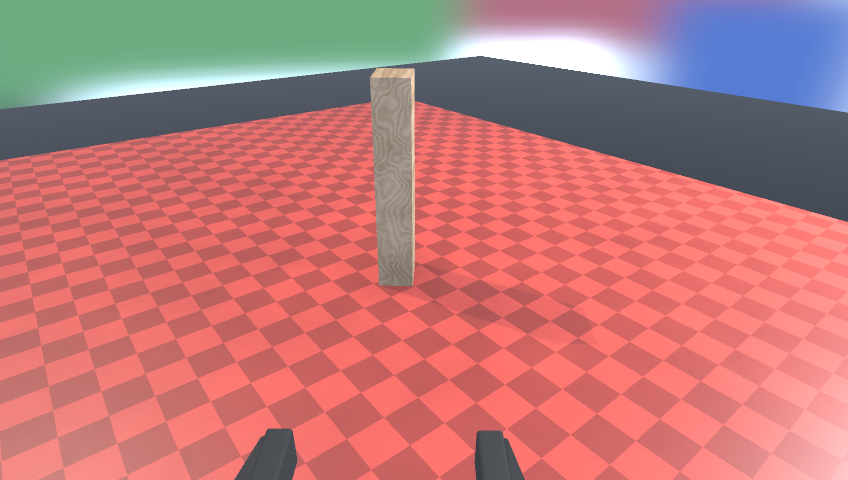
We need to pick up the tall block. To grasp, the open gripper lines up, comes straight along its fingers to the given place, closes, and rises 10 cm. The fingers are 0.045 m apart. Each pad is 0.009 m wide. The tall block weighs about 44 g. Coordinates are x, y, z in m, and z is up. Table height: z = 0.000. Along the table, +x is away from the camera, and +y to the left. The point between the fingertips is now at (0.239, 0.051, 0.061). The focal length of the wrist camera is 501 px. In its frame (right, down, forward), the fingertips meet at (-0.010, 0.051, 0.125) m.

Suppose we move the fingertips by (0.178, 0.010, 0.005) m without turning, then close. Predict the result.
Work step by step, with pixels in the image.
Open fingertips: (348, 176) and (428, 177)
Their height above the table: 0.066 m
Way in: clear.
The fingers overlap it by 0.010 m from their tips.
Width at the pads: 0.020 m
Once gripped, the pads press on it head-on.
Weight: about 44 g
Center of mass: (395, 182)
The pads can hold that.
Answer: It's held firmly, and lifts cleanly.

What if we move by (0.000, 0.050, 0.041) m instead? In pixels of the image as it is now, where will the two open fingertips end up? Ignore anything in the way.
(38, 308) and (249, 310)

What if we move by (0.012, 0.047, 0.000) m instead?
(130, 407) and (296, 409)

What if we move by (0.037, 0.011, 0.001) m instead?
(287, 347) and (430, 348)

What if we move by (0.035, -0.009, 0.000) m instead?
(351, 351) and (495, 353)

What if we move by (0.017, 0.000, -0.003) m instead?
(310, 401) and (469, 403)

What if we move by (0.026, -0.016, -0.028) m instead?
(374, 438) and (514, 439)

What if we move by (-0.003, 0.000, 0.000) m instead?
(292, 454) and (476, 456)
